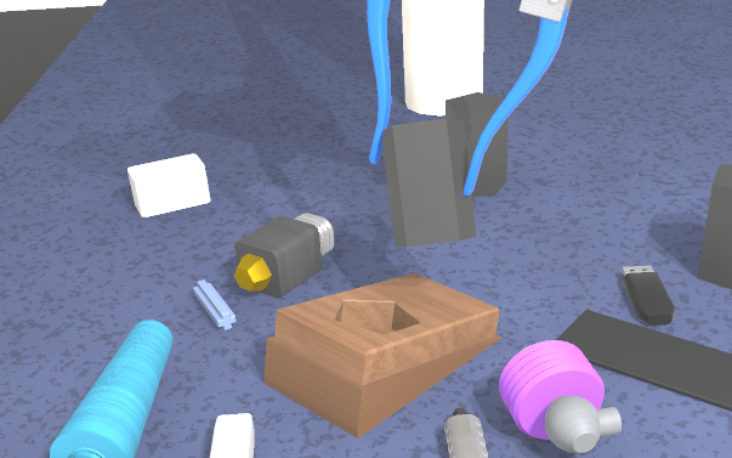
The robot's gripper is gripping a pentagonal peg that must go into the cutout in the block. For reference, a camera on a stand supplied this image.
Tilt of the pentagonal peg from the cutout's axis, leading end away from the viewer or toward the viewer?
toward

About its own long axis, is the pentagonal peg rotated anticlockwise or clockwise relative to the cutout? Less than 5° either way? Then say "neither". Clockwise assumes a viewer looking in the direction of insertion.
anticlockwise

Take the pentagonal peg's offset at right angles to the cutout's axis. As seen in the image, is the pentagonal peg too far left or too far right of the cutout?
Too far right

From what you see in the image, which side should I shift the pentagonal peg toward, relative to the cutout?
The left

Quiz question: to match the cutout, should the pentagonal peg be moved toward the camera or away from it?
Toward it

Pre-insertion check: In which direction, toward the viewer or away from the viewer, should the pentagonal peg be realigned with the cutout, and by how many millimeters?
Toward the viewer, 26.8 mm

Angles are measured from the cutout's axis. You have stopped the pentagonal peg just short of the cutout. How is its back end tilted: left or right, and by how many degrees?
Left, 14°

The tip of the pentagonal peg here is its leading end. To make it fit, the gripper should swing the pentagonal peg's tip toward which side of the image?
Left

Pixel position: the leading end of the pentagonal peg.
(434, 242)

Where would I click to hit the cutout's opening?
(375, 314)

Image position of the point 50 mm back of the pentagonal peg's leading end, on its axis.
(421, 126)

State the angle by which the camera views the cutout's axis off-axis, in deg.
68°

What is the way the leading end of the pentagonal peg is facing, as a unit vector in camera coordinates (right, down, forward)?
[0.12, 0.98, 0.15]

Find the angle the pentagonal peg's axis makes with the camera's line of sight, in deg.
87°

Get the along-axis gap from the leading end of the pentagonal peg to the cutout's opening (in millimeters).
26.9 mm

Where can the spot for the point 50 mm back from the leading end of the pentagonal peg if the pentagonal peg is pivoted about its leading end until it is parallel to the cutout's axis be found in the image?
(451, 128)

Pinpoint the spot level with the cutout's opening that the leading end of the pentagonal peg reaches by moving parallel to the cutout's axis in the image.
(426, 298)
